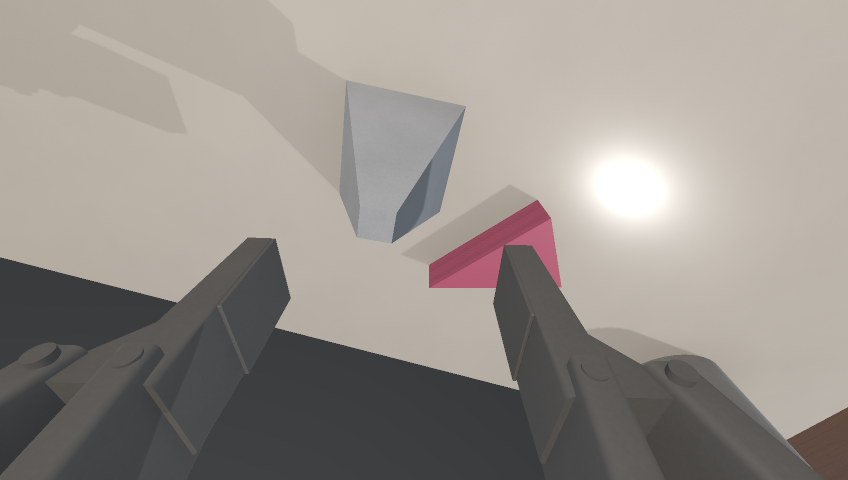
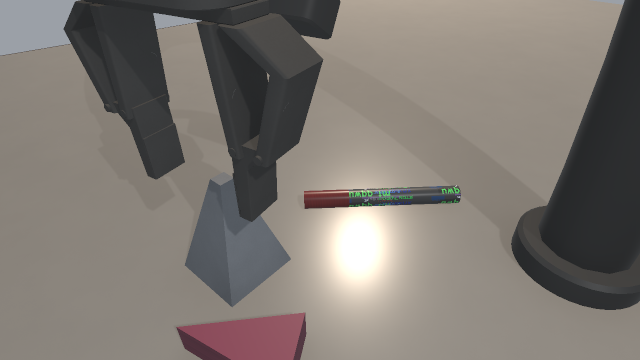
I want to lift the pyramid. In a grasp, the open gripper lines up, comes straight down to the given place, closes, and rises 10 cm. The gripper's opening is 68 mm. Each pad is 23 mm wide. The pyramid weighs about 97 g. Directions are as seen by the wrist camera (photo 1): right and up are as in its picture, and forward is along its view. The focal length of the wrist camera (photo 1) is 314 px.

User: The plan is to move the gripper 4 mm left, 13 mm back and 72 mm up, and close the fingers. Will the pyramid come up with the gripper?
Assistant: No
